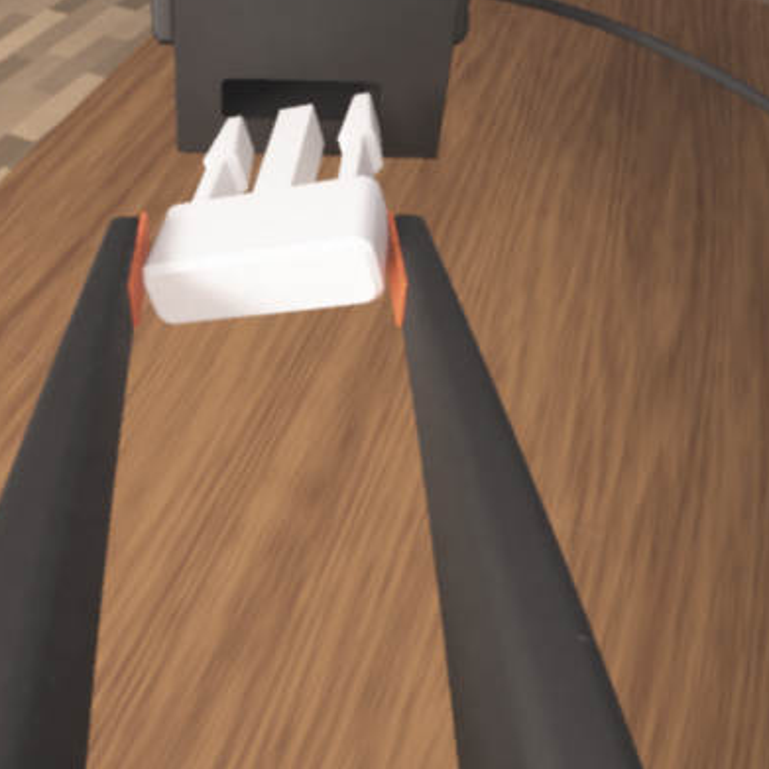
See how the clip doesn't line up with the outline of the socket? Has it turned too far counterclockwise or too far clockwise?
counterclockwise
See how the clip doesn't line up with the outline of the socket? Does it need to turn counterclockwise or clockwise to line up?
clockwise
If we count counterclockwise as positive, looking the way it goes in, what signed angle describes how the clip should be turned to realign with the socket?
-18°
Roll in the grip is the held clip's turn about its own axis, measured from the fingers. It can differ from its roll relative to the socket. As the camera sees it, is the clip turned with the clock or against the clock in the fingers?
against
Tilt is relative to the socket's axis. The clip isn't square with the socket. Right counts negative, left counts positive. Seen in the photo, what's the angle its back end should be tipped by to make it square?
-10°
